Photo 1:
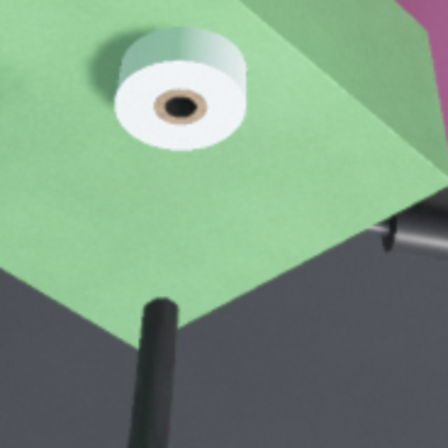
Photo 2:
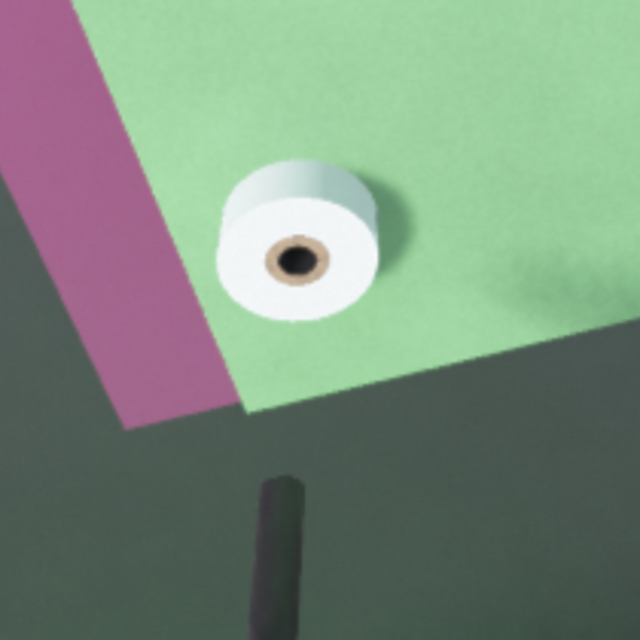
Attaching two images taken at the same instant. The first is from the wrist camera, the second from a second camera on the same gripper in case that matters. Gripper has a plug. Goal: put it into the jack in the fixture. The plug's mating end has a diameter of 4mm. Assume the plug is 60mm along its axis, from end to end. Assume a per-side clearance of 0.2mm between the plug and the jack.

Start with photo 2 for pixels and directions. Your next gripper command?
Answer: It's lined up and straight, so guide it straight in.
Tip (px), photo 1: (161, 304)
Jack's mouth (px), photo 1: (180, 106)
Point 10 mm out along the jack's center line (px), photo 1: (174, 174)
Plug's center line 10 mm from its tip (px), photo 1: (152, 404)
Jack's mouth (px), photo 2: (297, 260)
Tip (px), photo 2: (282, 484)
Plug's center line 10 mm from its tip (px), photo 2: (274, 600)
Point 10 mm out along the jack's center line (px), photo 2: (292, 337)
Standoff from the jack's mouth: 2.59 cm
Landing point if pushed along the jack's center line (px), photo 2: (298, 260)
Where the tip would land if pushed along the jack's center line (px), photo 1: (180, 107)
